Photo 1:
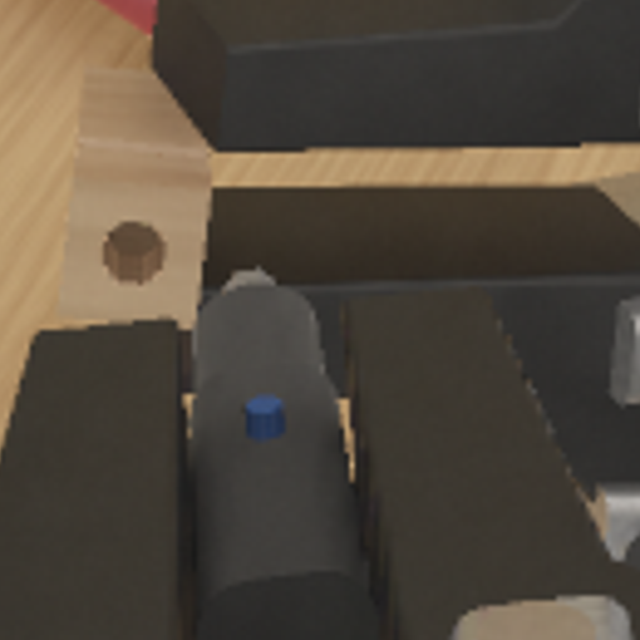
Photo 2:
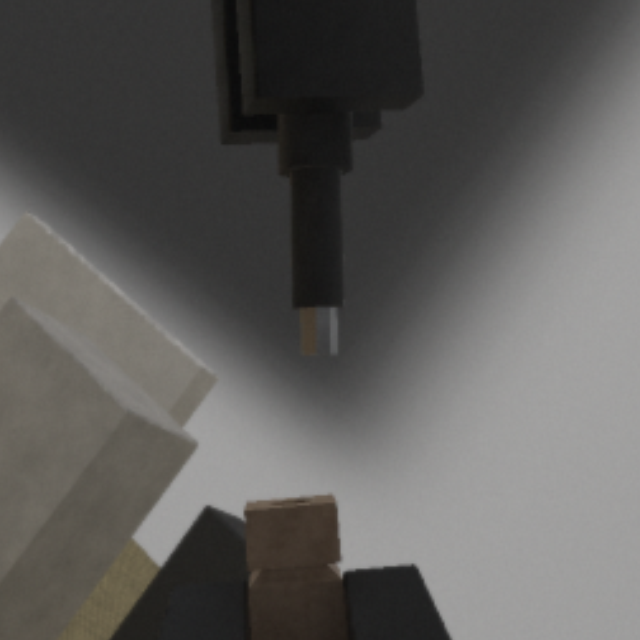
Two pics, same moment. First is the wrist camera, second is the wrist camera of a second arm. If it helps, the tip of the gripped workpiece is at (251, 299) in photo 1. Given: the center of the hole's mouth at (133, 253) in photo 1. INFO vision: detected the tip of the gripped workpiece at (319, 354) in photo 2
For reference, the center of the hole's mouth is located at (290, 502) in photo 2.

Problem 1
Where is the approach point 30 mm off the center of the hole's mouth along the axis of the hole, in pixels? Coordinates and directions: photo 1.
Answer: (124, 479)
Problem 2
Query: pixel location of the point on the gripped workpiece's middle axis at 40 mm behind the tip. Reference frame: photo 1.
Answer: (287, 634)
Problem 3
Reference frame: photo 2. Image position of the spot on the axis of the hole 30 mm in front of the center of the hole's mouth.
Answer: (271, 222)
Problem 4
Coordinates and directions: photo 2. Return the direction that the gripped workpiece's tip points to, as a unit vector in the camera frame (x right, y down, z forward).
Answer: [0.02, 0.96, -0.29]
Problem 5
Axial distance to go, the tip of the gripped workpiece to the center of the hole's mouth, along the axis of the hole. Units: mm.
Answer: 14.8 mm
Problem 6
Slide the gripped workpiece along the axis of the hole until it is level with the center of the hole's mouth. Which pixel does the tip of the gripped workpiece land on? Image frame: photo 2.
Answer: (331, 505)
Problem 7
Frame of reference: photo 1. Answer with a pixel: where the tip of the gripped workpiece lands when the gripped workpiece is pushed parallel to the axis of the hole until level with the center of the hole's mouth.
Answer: (244, 204)
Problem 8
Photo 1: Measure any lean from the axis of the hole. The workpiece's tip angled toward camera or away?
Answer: away
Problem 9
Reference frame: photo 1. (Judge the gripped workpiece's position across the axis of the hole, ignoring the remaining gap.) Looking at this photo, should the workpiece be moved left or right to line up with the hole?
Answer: It should be moved left.
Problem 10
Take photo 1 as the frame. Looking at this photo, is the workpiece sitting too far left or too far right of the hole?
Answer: It's sitting too far right.
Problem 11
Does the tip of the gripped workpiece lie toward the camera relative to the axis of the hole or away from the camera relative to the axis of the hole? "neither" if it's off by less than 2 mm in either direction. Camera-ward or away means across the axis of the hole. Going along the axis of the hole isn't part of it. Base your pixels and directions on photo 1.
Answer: Toward
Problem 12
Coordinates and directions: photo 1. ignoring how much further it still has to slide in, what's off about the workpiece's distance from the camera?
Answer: it's too close
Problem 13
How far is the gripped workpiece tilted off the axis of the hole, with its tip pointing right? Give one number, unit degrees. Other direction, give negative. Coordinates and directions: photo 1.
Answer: -1
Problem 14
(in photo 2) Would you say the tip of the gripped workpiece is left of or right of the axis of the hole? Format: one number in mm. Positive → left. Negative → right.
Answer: -4.2
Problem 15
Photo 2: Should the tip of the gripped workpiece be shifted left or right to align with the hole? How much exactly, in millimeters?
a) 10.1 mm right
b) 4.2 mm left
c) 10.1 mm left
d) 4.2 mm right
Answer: b
